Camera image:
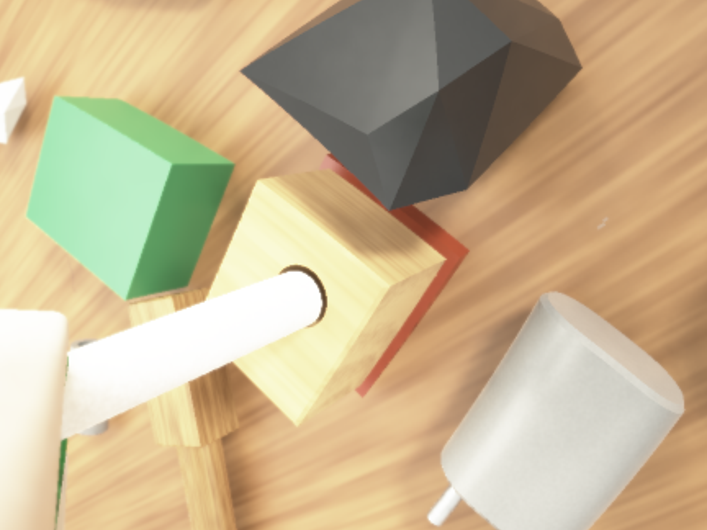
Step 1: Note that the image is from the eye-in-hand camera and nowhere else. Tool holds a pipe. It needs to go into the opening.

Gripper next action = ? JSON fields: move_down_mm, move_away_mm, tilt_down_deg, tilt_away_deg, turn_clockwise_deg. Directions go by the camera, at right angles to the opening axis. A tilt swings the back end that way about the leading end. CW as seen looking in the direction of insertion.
{"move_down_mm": -0.2, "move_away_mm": 0.2, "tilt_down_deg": 0, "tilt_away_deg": 0, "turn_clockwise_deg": 0}
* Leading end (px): (297, 298)
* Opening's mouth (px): (299, 296)
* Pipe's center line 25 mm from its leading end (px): (212, 334)
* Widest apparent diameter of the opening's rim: 65 px
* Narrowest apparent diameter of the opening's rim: 51 px
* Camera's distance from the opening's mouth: 12.7 cm
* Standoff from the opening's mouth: 1.2 mm
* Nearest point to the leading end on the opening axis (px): (296, 297)
